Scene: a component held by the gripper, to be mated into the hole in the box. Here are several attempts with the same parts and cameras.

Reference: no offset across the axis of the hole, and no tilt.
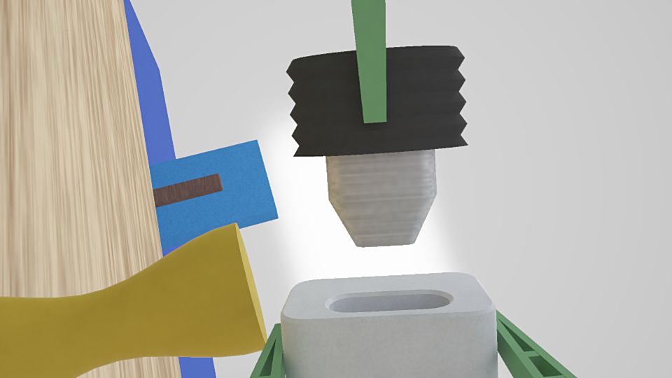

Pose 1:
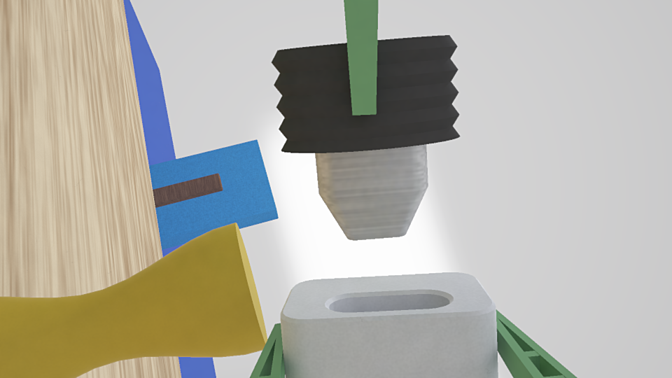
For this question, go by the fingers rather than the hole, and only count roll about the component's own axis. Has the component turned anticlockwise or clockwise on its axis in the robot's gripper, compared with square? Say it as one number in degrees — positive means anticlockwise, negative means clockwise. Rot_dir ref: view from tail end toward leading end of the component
3
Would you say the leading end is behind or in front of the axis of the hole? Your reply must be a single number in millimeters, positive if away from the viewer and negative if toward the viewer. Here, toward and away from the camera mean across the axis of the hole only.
-0.4
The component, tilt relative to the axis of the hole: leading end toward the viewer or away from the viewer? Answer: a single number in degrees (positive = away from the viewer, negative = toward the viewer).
6
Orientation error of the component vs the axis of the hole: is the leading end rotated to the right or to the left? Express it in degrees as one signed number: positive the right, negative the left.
0
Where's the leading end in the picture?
(376, 235)

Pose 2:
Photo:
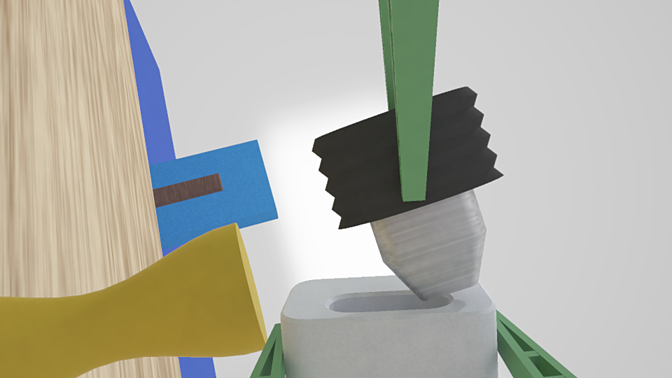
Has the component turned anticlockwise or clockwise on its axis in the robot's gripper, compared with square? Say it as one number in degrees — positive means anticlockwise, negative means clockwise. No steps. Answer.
5
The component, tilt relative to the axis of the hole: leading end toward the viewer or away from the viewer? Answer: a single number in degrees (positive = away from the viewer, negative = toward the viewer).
-3
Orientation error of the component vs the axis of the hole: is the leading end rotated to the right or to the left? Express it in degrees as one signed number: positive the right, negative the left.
15
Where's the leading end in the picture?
(449, 290)

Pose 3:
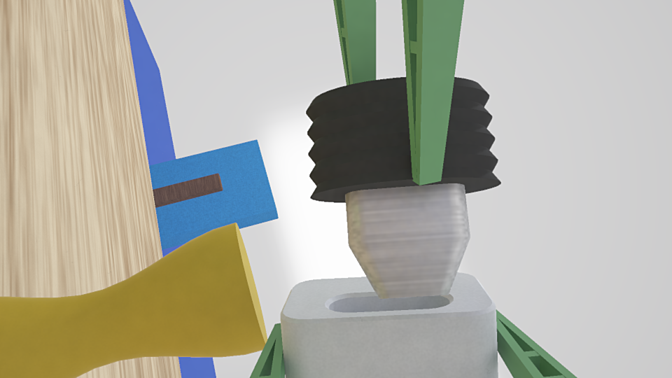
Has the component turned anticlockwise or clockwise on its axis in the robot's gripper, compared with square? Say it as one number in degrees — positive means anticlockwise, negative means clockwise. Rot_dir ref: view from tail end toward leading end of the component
-25
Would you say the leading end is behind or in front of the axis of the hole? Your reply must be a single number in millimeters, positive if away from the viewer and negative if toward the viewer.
-20.0
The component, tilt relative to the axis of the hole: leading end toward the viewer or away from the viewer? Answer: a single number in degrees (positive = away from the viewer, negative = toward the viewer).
-20
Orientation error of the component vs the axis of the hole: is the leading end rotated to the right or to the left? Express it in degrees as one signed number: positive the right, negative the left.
2
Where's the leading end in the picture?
(413, 297)

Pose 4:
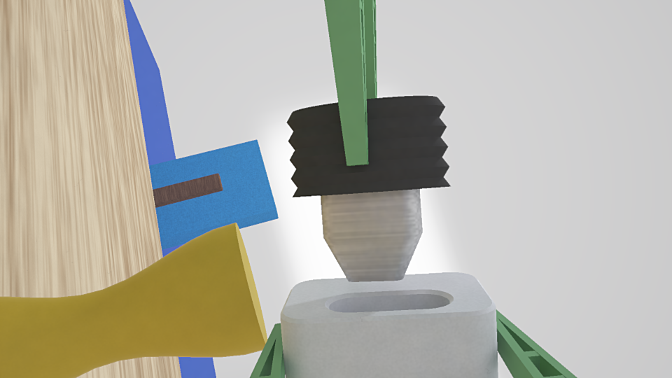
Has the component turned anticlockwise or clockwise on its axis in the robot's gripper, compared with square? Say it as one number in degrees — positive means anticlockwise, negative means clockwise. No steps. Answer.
-4
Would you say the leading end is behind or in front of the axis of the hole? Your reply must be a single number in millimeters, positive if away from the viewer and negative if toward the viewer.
7.5
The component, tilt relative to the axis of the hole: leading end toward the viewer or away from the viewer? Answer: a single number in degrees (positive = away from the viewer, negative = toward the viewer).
-7
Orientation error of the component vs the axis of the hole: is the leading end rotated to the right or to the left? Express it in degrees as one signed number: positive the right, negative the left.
1
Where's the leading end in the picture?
(375, 279)

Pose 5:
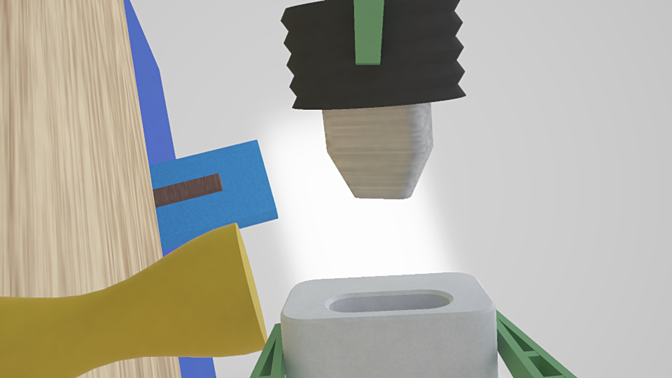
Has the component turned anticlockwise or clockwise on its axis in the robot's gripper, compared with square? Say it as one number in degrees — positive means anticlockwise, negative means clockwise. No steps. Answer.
-22
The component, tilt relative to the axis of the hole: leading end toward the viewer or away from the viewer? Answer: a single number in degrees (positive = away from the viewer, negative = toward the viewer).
9
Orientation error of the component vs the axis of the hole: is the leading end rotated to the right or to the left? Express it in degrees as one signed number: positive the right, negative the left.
2
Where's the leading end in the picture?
(382, 196)

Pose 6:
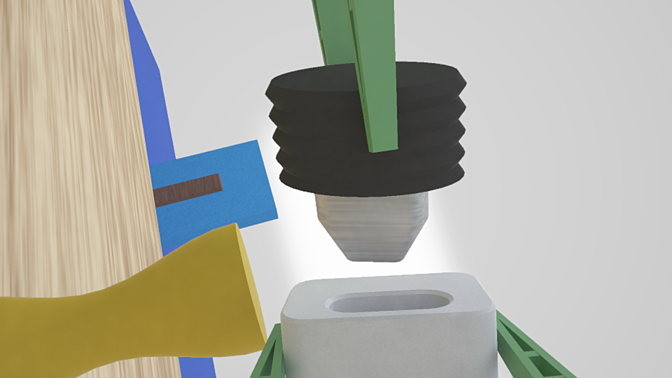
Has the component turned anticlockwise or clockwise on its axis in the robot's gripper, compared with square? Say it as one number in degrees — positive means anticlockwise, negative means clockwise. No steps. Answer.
-22
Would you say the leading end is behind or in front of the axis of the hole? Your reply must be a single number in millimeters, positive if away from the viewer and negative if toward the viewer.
0.0
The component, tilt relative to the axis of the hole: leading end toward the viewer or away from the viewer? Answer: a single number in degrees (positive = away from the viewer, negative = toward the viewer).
22
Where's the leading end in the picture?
(375, 256)

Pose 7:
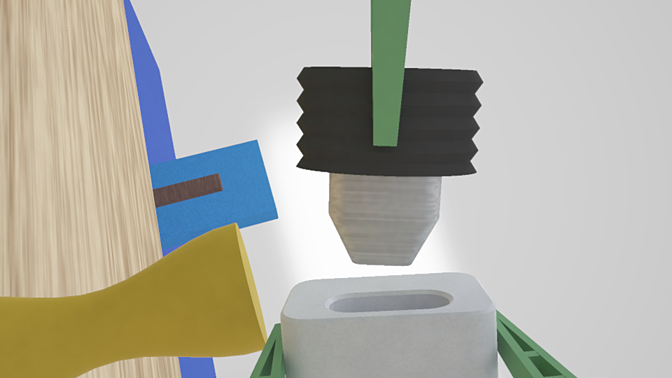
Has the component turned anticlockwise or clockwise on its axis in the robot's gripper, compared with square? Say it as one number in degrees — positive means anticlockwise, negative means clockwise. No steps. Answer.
0
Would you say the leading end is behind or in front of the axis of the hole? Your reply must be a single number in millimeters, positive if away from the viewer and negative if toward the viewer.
-2.7
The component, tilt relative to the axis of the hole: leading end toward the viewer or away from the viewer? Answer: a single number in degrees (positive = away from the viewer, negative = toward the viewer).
4
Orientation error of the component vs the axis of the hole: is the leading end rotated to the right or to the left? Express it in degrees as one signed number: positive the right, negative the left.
-6
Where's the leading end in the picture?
(381, 262)
